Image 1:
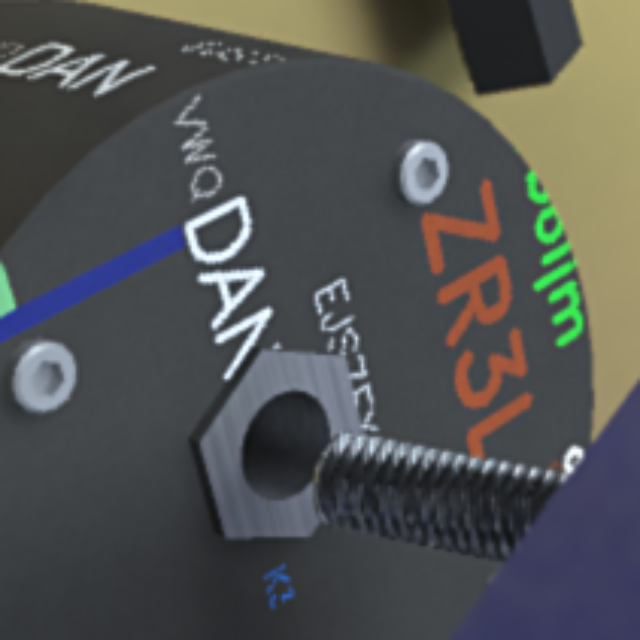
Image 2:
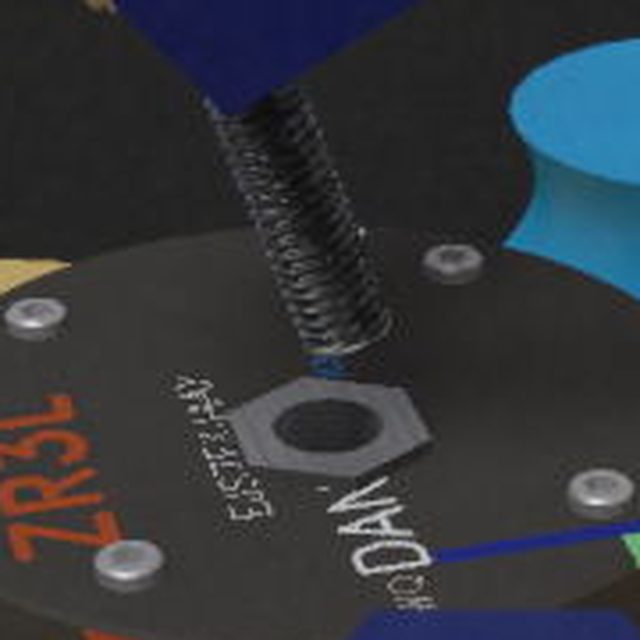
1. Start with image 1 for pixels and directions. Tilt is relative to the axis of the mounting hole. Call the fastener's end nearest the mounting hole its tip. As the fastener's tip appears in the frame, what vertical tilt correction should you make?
Tip tilted up
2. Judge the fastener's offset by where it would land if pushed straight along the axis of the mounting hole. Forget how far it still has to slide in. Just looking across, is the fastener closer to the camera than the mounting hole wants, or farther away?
closer
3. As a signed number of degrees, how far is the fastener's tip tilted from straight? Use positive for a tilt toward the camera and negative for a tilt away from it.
+16.7°
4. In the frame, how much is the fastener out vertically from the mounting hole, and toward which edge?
1.1 mm, toward the bottom edge
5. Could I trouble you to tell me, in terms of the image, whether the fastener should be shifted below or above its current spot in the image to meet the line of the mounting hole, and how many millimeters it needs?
Above, 1.1 mm
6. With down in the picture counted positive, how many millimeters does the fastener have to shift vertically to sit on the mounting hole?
-1.1 mm
